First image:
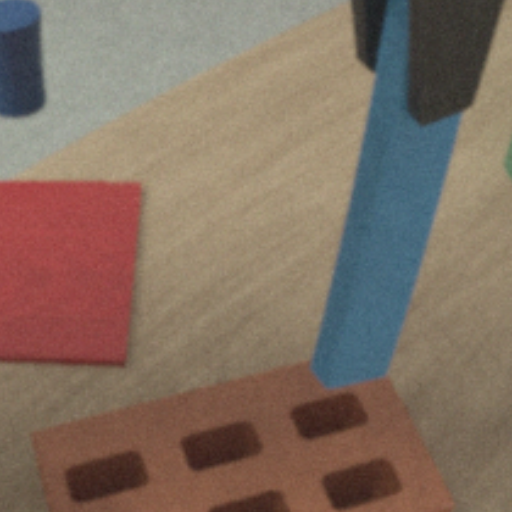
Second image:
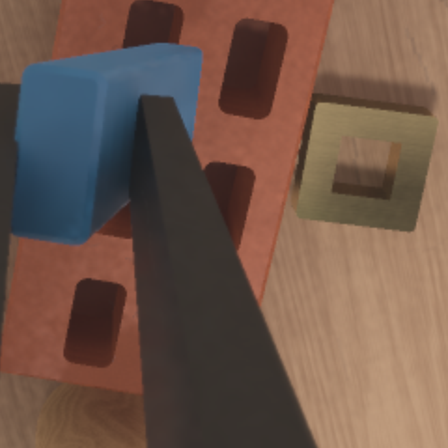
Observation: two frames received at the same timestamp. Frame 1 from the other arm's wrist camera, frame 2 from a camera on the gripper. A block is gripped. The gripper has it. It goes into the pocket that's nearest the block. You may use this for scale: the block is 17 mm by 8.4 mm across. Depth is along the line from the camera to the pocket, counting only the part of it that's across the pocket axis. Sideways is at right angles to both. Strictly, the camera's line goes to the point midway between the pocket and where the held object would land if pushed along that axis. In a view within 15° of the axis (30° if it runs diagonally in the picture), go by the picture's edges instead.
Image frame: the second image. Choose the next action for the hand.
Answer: Tilt the block's tail end 10.6 degrees to the right and 11.0 degrees toward the bottom of the picture, pivoting on its tip. Roll it 4.8 degrees clockwise, as seen from its tail end. Move the block 3.4 mm to the left and 2.2 mm toward the top of the picture. Then push it straight in.
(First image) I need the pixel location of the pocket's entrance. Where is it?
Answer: (329, 415)
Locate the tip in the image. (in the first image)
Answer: (348, 373)
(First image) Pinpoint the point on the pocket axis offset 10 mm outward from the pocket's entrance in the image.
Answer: (336, 392)
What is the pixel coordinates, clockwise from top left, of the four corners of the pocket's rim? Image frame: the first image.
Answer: (286, 408), (354, 389), (371, 423), (302, 442)
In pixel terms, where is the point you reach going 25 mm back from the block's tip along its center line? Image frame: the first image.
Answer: (374, 278)
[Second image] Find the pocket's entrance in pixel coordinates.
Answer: (149, 50)
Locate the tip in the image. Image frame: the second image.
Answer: (173, 94)
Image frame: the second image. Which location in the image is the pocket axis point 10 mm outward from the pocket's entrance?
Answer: (151, 63)
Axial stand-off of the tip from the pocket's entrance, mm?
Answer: 23.3 mm
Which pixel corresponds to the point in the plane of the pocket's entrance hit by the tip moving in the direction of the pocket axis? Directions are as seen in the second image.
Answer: (167, 62)
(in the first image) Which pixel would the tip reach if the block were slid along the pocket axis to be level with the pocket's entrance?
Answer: (329, 429)
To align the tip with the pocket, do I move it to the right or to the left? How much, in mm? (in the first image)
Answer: Left, 1.1 mm
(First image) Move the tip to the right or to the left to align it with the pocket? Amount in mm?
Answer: Left, 1.1 mm
